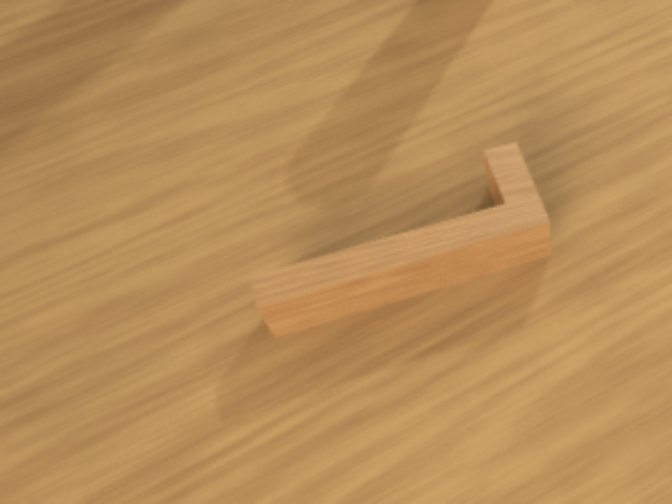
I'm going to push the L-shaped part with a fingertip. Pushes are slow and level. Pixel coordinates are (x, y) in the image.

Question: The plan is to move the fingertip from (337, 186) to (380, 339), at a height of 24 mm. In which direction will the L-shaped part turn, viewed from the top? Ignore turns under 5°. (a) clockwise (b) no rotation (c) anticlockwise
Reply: c
